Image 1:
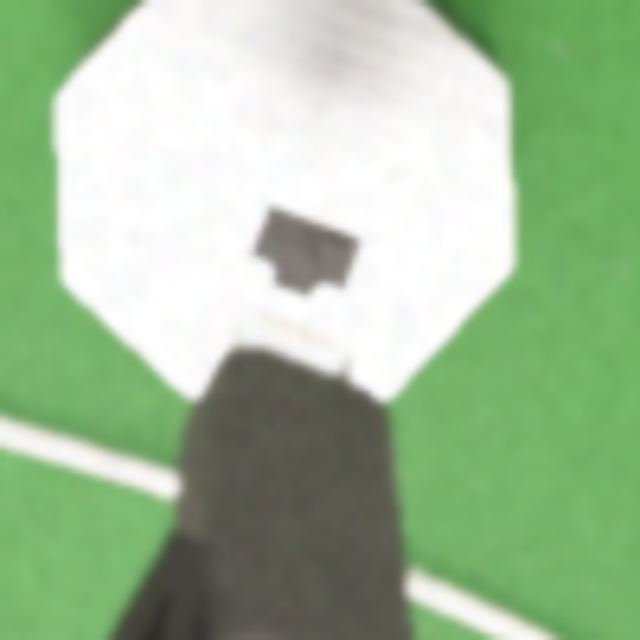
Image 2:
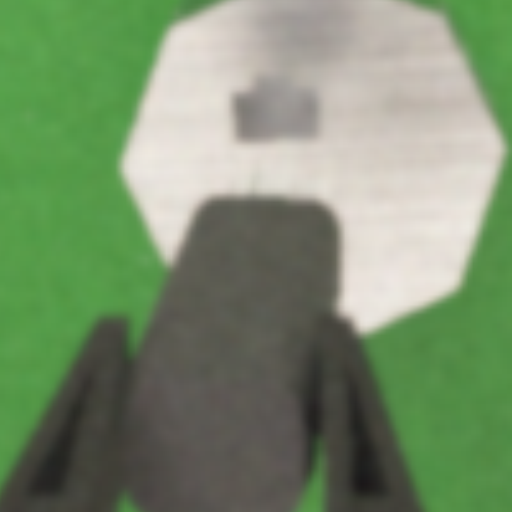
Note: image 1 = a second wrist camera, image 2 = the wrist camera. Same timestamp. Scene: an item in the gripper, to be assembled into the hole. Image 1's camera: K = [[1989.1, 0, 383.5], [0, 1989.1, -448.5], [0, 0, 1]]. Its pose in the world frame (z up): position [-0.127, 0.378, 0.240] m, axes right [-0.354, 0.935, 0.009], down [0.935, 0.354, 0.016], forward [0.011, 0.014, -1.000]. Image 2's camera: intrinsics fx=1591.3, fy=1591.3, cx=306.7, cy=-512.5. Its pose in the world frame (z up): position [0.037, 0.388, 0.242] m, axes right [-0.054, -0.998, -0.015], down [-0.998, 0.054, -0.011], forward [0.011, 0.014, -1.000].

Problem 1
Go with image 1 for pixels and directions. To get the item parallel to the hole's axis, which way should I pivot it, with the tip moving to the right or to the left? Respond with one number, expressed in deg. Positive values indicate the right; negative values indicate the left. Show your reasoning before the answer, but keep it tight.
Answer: Tip at (284, 347)
30 mm back along its center line: (286, 524)
If it were straight, that would be at (270, 497)
The difference has a component of 18.9 px to the right
At about 12.05 px/mm, that's 18.9 / 12.05 = 1.6 mm
Its tail end leans asin(1.6 / 30) = 3° that way, so its tip points to the left
So: 3
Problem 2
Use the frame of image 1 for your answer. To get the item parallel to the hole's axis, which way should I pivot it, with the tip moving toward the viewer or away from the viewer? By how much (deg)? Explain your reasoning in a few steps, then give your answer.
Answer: If it were straight, the item would be seen about 23° from end-on
It's seen about 27° from end-on
Its tail end leans 27 - 23 = 4° away from the viewer, so its tip points toward the viewer
So: Away, 4 deg
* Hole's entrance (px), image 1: (307, 247)
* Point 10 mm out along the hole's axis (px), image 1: (304, 281)
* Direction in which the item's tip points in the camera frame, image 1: [-0.05, -0.09, 0.99]
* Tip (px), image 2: (279, 205)
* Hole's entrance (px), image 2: (275, 115)
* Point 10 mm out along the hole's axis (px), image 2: (273, 144)
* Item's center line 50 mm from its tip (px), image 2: (222, 416)
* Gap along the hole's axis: 28.5 mm
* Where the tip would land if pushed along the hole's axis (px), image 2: (286, 115)
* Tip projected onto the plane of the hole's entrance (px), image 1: (295, 242)
